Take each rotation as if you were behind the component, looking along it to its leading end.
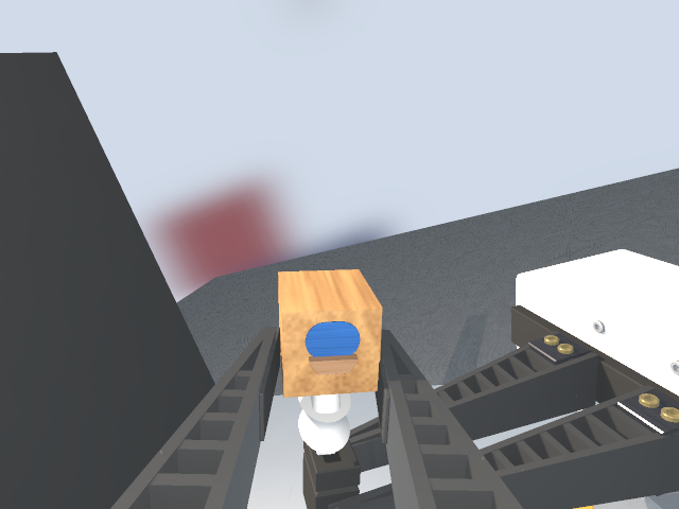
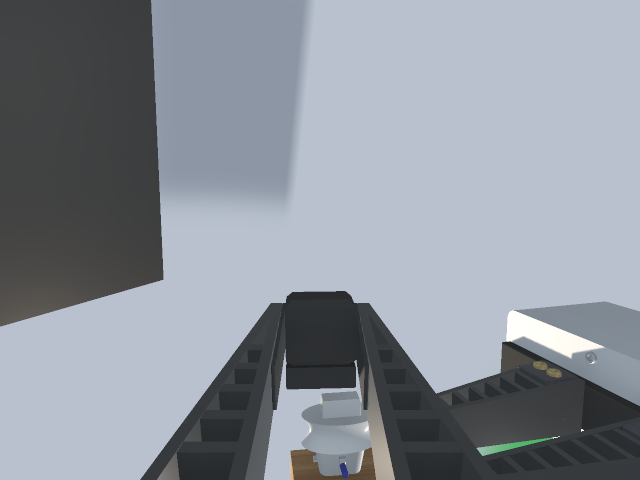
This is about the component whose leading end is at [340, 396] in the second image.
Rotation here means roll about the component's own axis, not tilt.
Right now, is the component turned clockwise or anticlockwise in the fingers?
Anticlockwise

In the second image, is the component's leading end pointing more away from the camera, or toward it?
Toward

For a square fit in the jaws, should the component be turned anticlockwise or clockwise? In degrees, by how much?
Clockwise, 8°
